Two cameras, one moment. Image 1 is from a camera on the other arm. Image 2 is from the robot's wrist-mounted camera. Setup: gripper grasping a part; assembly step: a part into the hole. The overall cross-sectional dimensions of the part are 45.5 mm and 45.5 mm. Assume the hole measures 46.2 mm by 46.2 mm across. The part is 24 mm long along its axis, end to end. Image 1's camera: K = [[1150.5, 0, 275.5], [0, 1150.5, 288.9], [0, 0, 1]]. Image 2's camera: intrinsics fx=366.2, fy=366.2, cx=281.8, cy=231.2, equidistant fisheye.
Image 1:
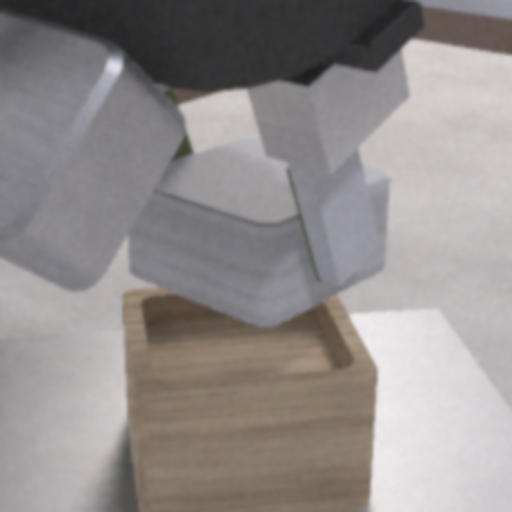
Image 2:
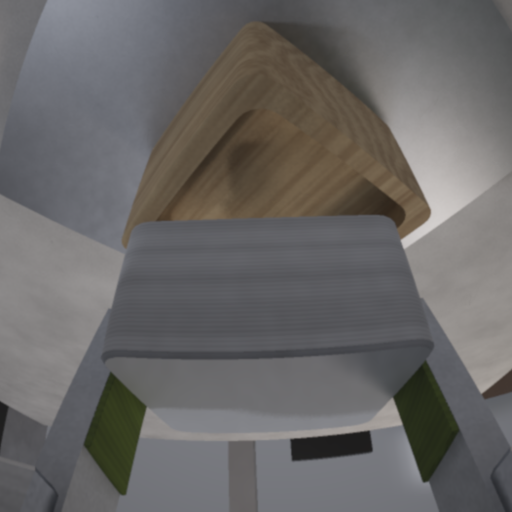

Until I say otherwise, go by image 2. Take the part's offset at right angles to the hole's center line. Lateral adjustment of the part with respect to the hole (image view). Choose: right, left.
Right
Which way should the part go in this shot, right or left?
It should go right.
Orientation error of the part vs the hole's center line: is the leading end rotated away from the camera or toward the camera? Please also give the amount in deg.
0°
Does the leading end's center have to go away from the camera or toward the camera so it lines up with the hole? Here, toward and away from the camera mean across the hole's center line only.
toward
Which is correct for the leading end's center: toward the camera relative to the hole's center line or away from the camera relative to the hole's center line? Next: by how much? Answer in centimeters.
away, 0.26 cm
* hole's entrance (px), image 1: x=242, y=329
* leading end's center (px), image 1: x=257, y=270
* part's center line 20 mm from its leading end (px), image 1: x=258, y=190
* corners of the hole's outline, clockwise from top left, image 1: x=139, y=296, x=315, y=284, x=359, y=368, x=154, y=383
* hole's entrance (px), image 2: x=274, y=230
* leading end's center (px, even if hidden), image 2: x=265, y=294
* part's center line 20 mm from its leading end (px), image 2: x=269, y=388
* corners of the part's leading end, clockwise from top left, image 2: x=129, y=222, x=396, y=214, x=352, y=336, x=181, y=342
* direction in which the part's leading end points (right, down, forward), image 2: [-0.06, -0.73, 0.68]
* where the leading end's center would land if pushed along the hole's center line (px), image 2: x=263, y=238
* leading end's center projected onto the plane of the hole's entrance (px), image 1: x=257, y=329
